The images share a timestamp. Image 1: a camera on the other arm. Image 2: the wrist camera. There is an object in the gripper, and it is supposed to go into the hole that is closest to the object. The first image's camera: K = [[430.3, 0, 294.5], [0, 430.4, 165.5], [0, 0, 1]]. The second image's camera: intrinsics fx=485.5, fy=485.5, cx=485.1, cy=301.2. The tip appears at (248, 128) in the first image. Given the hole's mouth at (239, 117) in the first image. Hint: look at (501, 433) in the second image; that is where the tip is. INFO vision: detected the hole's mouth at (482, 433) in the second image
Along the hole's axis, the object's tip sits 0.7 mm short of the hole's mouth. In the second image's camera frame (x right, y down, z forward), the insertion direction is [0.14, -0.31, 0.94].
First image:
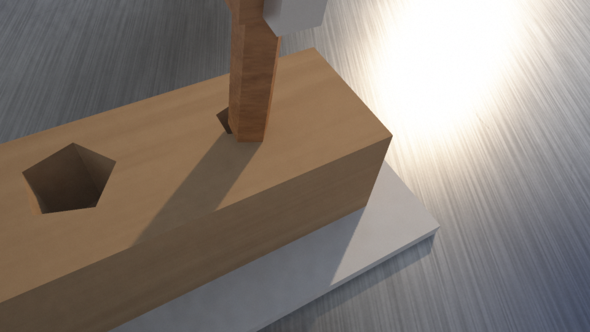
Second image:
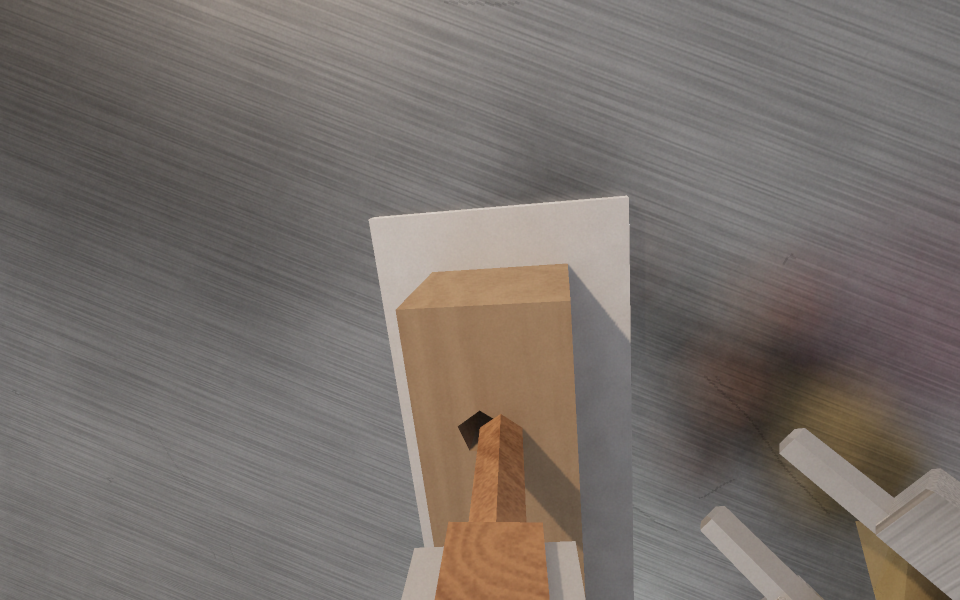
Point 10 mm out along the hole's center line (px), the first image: (238, 91)
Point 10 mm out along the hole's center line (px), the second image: (476, 456)
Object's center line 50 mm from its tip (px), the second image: (495, 597)
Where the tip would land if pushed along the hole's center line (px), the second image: (501, 432)
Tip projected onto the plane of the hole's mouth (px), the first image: (248, 130)
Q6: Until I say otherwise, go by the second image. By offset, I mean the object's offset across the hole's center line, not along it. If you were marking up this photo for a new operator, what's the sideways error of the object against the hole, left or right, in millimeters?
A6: Right, 5 mm
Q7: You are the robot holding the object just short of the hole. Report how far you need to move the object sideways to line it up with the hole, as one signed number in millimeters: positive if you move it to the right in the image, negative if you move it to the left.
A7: -5 mm
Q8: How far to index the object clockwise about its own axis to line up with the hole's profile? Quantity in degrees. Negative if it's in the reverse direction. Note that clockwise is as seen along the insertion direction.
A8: -4
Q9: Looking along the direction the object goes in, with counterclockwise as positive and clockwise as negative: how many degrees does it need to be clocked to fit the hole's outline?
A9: 4°
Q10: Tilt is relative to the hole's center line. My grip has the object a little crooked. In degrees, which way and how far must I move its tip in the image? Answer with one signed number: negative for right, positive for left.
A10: -5°
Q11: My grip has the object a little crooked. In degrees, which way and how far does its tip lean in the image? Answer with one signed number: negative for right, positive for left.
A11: 5°
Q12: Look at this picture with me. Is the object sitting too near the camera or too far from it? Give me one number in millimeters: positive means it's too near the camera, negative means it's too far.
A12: +2 mm
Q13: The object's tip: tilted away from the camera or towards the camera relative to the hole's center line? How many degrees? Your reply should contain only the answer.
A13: Away, 4°
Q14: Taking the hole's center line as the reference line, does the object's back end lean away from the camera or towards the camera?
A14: Towards
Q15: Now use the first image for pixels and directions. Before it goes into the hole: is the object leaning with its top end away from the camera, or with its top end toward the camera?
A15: toward
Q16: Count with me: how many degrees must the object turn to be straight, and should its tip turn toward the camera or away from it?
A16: 4 degrees, toward the camera.
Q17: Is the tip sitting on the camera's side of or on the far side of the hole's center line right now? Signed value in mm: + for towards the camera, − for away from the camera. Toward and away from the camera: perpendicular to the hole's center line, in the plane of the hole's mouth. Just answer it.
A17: 5
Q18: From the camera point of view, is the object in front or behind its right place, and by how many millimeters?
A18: In front, 5 mm
